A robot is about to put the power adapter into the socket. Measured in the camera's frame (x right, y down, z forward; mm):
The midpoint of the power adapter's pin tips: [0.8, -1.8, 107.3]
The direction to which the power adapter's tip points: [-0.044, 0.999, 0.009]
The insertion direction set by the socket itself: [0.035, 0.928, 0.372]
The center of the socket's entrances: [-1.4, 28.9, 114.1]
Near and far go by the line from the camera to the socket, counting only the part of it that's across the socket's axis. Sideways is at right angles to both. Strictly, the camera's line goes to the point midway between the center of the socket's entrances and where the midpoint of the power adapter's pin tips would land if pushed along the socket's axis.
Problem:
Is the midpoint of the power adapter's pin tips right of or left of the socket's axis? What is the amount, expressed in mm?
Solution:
Right, 3.5 mm

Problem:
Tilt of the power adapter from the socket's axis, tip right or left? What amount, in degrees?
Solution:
Left, 5°

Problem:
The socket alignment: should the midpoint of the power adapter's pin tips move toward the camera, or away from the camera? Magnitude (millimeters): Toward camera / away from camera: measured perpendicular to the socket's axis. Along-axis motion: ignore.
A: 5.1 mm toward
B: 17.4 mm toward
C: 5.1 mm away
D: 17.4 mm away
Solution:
A

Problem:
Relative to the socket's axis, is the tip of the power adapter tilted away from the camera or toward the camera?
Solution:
Toward
